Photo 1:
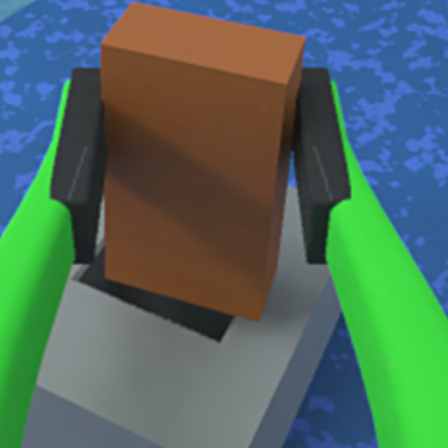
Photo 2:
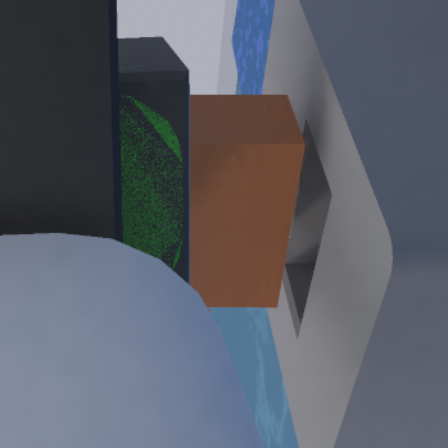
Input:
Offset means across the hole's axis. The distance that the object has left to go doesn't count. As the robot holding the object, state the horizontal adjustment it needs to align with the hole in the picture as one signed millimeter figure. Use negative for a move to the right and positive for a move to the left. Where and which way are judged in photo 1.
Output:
+6 mm

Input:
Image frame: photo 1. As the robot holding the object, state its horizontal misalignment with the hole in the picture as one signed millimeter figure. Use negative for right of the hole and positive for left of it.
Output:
-6 mm

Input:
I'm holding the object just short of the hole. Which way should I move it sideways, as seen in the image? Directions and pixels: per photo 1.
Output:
Left.

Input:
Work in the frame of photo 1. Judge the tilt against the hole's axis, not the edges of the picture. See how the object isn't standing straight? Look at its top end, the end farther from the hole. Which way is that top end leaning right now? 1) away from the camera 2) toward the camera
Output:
1

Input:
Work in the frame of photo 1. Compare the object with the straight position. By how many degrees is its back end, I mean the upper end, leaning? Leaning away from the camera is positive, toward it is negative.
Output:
+2°

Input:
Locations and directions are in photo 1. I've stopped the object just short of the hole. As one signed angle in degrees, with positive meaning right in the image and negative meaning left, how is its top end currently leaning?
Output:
2°

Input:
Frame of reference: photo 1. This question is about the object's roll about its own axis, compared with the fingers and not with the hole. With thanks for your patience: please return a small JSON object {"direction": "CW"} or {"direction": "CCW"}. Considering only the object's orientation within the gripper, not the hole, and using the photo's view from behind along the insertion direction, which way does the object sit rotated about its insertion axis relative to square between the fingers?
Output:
{"direction": "CW"}

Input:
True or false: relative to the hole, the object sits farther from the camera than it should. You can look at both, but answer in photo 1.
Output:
False

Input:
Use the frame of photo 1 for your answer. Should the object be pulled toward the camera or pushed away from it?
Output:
pushed

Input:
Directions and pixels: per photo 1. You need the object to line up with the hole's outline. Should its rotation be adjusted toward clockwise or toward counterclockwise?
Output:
It should be adjusted toward clockwise.
